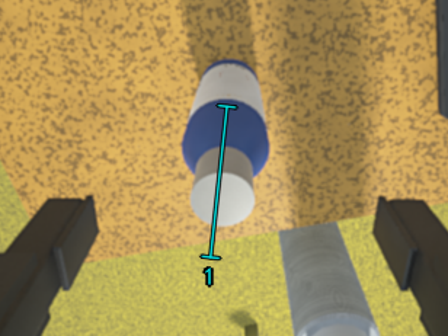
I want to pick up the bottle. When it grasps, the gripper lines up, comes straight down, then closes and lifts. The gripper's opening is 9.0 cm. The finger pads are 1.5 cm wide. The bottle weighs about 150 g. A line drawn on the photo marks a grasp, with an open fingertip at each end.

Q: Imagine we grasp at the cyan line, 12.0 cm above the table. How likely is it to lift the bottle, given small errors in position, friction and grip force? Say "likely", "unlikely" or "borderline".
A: likely
